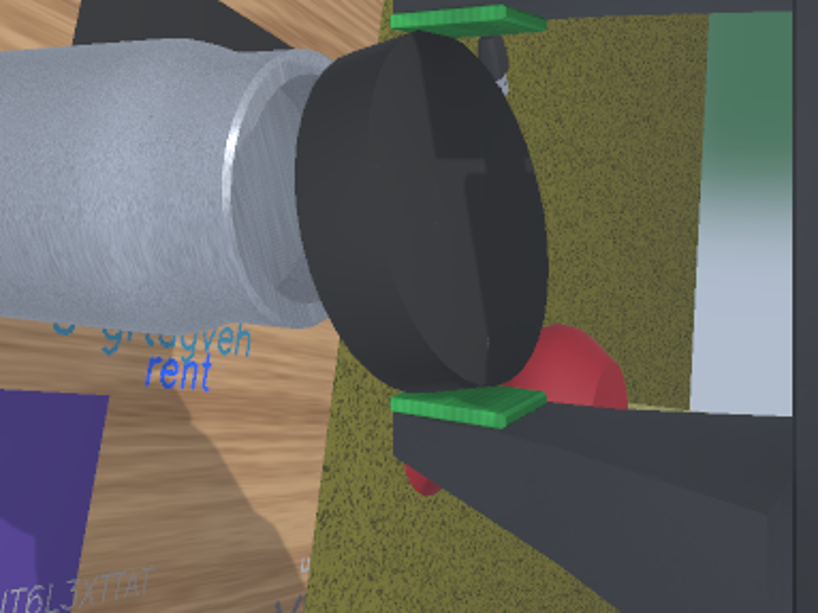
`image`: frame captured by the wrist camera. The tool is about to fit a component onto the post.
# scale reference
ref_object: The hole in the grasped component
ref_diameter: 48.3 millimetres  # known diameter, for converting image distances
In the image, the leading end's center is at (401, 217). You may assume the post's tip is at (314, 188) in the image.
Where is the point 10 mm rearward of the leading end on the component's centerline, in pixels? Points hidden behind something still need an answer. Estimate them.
(460, 205)
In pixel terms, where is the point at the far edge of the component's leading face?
(479, 215)
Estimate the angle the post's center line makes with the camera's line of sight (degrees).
57
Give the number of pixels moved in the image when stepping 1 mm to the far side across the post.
3.3
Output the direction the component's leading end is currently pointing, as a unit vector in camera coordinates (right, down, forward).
[-0.83, 0.21, 0.51]
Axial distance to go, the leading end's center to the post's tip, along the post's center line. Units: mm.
21.0 mm
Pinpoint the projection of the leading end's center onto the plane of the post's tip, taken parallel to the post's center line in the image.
(284, 213)
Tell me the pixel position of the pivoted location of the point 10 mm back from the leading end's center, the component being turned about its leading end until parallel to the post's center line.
(463, 219)
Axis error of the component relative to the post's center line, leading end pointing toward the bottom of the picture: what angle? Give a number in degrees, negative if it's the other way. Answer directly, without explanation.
+12
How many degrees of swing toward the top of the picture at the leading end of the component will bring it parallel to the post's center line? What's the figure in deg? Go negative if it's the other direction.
+12
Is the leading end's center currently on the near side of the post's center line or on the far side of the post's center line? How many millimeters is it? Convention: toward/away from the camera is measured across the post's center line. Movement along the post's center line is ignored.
8.3 mm to the near side
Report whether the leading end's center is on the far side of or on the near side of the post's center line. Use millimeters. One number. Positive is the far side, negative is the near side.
-8.3
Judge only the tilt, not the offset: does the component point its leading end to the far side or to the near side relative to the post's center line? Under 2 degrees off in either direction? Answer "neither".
far side
